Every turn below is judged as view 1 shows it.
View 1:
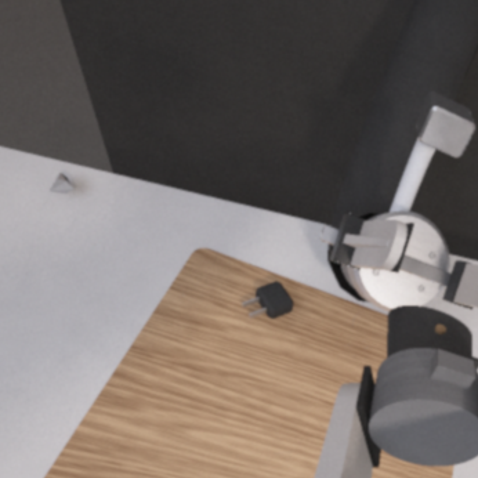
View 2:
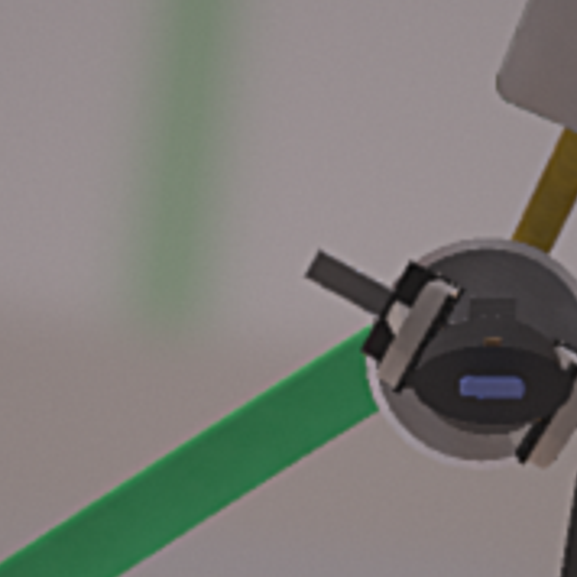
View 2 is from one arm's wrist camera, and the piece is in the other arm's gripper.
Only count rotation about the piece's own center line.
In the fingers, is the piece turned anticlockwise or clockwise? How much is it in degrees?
27° clockwise
